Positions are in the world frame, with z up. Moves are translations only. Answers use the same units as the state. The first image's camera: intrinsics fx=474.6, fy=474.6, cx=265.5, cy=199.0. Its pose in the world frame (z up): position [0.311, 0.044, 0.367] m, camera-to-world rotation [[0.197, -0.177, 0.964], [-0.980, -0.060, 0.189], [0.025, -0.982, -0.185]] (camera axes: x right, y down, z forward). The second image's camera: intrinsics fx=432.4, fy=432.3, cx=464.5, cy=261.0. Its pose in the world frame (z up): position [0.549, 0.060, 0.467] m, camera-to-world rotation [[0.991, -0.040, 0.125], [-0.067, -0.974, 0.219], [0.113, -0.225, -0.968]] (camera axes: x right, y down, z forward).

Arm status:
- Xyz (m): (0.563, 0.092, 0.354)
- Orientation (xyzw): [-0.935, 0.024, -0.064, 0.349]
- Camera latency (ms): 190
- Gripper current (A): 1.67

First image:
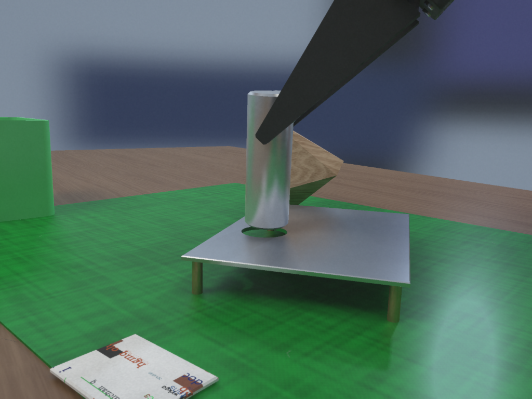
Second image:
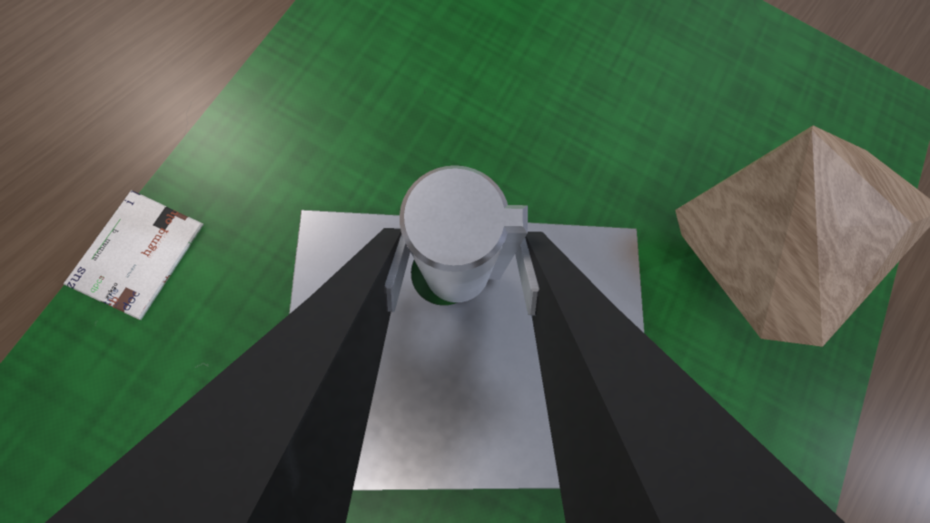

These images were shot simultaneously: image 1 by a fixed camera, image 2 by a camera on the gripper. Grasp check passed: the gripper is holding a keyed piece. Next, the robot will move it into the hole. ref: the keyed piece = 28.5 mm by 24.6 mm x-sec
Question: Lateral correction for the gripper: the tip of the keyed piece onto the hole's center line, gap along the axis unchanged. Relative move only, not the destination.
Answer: (-0.005, 0.000, 0.000)
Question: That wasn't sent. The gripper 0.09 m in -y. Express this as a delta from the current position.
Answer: (0.000, -0.090, 0.000)
